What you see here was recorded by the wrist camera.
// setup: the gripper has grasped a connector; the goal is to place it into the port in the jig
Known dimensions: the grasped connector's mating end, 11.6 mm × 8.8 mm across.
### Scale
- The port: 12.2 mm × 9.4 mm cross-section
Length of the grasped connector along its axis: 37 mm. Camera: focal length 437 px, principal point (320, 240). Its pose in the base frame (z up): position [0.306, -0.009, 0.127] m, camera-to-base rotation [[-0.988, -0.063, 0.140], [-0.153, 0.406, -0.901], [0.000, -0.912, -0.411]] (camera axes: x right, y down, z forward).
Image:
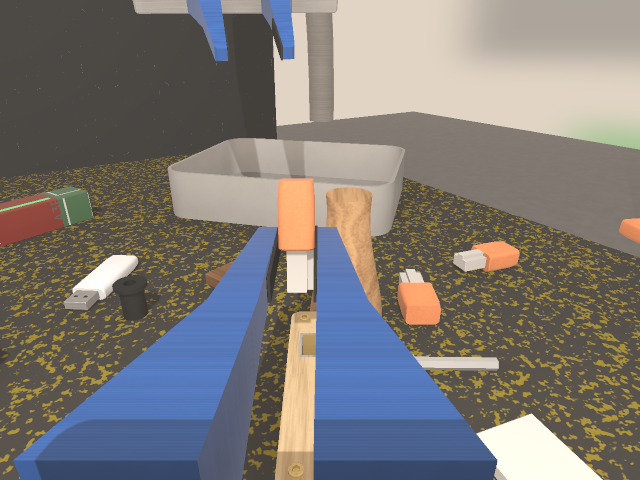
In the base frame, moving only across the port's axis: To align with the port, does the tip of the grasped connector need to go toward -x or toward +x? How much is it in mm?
4.2 mm -x
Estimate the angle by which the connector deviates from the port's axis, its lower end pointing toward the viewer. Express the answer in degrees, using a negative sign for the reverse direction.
+13.4
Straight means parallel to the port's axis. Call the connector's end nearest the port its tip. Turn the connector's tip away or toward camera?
away
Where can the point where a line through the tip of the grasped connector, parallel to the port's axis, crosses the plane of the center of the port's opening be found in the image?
(299, 348)
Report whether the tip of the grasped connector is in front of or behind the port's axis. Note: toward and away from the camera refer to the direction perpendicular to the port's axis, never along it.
in front
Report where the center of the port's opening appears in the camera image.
(311, 344)
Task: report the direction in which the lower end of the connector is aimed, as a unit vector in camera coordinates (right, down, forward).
[0.00, 0.98, 0.19]
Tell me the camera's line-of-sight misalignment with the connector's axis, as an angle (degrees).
72.9
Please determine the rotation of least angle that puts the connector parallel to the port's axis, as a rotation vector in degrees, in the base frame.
[-13, -2, 0]
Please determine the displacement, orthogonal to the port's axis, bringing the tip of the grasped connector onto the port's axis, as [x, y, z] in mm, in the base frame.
[-4.2, -2.8, 0.0]
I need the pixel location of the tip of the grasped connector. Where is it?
(298, 288)
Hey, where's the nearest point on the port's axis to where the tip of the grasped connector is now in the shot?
(311, 284)
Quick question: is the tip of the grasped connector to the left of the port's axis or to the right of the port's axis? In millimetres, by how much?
4.6 mm left
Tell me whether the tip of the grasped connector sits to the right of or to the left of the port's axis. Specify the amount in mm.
4.6 mm left
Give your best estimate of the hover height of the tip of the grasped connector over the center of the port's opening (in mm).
25.7
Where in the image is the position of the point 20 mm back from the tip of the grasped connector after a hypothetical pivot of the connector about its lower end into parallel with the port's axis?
(296, 235)
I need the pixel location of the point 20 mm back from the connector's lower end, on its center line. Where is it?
(297, 231)
